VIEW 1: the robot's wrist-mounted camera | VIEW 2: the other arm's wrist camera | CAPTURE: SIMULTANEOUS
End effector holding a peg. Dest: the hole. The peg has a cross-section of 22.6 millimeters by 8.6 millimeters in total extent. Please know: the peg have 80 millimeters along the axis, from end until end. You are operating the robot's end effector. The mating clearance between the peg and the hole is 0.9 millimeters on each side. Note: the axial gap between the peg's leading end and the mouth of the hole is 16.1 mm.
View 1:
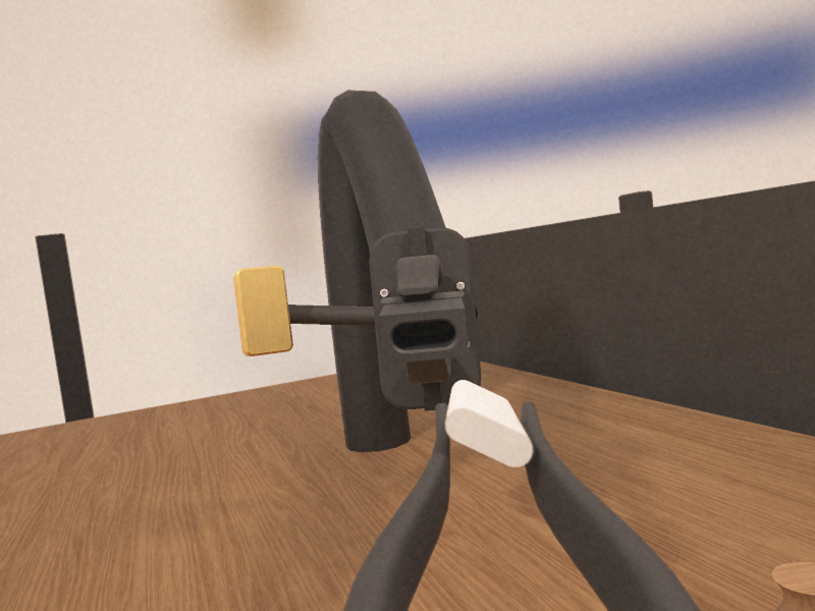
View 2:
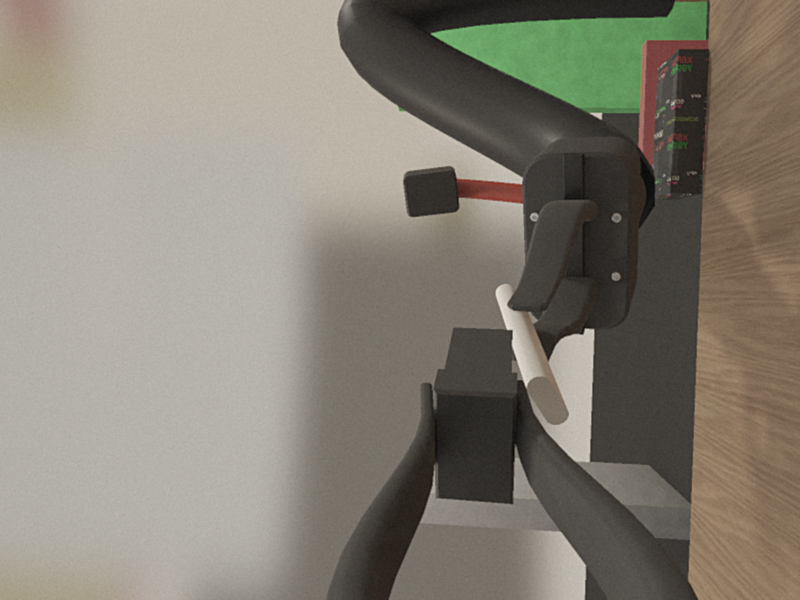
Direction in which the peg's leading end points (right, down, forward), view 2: [0.01, 0.42, -0.91]
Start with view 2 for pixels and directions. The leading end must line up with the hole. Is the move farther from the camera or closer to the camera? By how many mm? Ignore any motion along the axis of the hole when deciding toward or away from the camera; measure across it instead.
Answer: 19.1 mm closer
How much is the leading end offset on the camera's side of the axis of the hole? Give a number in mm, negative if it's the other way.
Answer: -19.1
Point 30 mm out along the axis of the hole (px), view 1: (423, 352)
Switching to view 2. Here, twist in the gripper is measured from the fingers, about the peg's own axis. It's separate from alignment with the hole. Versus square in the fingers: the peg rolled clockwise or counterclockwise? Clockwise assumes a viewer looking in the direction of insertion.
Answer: Clockwise
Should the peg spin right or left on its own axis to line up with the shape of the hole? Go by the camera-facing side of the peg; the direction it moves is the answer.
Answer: Right
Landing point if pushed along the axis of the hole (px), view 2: (549, 426)
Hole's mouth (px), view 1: (424, 336)
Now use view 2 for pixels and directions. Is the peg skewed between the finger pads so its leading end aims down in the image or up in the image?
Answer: Down
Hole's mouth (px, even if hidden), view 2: (482, 373)
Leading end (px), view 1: (480, 400)
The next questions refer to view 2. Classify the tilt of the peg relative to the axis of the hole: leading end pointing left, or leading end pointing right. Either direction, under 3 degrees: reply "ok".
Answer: Right
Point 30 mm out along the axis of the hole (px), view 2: (486, 333)
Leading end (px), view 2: (547, 401)
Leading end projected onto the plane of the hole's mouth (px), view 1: (477, 388)
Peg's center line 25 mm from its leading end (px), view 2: (534, 365)
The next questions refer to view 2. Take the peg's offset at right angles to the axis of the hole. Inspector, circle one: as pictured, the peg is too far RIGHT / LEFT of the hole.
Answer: Right
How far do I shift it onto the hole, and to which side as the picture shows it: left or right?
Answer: 22.0 mm to the left
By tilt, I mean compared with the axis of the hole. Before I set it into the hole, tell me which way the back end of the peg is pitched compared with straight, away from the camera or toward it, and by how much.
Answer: Toward the camera by 2°
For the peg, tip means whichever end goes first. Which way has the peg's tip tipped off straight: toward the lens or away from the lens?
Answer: Away from the lens, by 2°.
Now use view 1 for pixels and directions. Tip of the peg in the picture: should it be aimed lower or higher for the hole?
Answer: higher
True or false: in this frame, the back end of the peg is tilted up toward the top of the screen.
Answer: True
